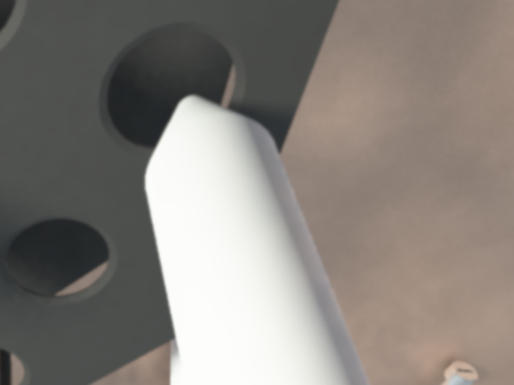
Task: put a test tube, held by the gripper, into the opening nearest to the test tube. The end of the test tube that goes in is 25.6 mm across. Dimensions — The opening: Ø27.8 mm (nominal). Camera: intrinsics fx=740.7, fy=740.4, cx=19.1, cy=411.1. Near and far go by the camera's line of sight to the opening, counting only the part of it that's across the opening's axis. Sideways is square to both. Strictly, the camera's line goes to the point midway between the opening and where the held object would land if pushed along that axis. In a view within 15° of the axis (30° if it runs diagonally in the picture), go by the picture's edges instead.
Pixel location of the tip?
[191, 109]
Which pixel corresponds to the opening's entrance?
[171, 96]
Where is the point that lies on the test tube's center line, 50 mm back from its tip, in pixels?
[237, 265]
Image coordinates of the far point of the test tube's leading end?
[195, 121]
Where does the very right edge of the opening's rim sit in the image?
[235, 70]
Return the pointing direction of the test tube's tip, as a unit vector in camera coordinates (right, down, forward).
[-0.02, -0.80, 0.60]
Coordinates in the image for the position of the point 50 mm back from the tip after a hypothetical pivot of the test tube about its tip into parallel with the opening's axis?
[237, 265]
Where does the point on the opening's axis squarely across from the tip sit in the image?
[172, 100]
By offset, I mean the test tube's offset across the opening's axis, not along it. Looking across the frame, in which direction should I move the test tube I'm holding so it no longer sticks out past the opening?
To the left.
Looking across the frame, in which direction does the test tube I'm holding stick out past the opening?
To the right.
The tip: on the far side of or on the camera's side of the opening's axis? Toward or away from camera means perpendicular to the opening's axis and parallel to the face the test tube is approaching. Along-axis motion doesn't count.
Far side
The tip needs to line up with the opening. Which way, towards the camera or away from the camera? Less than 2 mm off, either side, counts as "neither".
Towards
